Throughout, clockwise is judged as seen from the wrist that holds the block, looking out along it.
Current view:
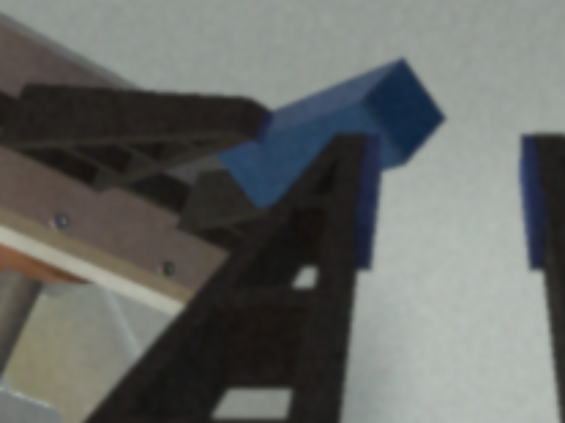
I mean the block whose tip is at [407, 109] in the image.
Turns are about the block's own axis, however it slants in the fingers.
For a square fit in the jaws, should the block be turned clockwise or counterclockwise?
Clockwise
